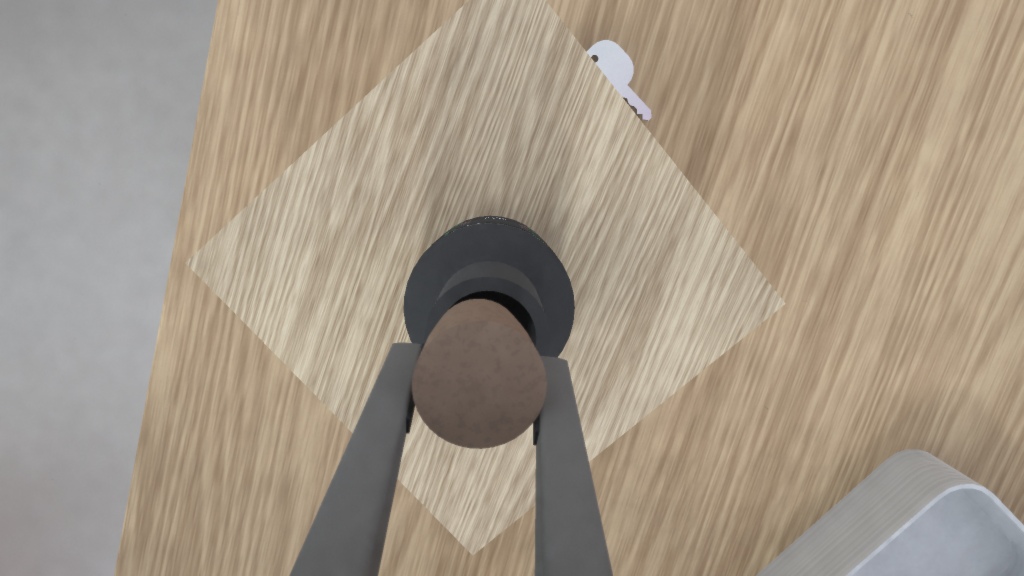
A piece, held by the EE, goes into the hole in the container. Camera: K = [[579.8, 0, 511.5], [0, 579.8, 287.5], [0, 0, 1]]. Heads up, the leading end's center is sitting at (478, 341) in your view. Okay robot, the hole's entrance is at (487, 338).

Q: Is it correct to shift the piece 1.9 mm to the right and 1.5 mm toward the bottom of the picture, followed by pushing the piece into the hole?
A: Not yet. Swing the piece's rear end 3° to the left, pivoting on its leading end. Then make that move, and push it straight in.

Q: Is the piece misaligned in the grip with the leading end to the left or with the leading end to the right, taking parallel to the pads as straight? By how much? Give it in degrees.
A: 3° left

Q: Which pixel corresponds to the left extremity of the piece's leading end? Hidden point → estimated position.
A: (434, 342)

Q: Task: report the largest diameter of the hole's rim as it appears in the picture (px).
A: 98

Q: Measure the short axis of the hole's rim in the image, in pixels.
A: 94

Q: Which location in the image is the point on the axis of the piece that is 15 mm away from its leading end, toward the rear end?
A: (478, 362)

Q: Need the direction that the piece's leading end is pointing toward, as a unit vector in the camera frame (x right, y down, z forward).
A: [-0.07, -0.19, 0.98]

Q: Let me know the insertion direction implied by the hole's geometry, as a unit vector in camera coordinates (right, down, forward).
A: [-0.02, -0.17, 0.98]

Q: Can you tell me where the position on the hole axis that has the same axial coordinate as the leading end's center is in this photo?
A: (486, 347)

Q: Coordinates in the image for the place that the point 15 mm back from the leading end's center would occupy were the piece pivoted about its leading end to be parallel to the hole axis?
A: (475, 361)

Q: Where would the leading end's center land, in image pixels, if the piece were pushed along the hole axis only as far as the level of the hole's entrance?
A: (479, 332)
